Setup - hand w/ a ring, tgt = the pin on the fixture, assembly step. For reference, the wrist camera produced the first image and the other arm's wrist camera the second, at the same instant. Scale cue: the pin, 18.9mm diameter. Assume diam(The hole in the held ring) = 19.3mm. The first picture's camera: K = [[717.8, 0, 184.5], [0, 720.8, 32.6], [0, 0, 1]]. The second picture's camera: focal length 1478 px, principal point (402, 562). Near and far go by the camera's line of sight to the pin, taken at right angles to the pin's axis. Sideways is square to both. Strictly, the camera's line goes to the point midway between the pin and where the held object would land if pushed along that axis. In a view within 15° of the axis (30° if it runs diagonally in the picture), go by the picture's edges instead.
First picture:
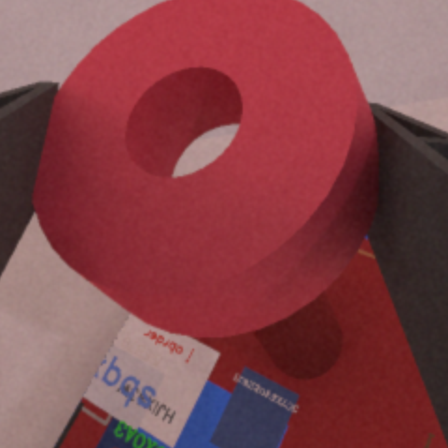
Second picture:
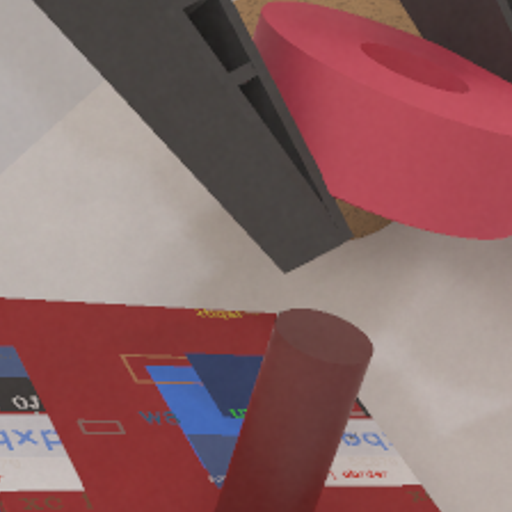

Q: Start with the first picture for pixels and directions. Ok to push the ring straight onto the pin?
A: No. Tilt the ring's rear end 5° right, pivoting on its leading end. Shift the ring 2 mm left and 1 mm to the far side. Then push it straight on.
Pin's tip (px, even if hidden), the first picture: (261, 261)
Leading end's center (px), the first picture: (224, 174)
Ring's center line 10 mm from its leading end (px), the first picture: (201, 144)
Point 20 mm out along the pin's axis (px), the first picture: (235, 215)
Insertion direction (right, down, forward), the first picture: [0.31, 0.64, 0.70]
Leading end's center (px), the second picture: (378, 167)
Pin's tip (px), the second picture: (324, 335)
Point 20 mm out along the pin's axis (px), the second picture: (358, 239)
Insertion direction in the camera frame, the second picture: [-0.32, 0.76, 0.56]
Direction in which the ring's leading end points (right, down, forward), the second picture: [-0.36, 0.80, 0.48]
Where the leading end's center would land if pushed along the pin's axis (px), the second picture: (319, 337)
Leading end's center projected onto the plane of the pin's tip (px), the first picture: (269, 260)
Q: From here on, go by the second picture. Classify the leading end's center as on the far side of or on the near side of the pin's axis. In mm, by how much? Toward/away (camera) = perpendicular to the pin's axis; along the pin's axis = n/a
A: 2 mm to the near side
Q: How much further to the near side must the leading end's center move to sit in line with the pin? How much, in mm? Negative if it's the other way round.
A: -2
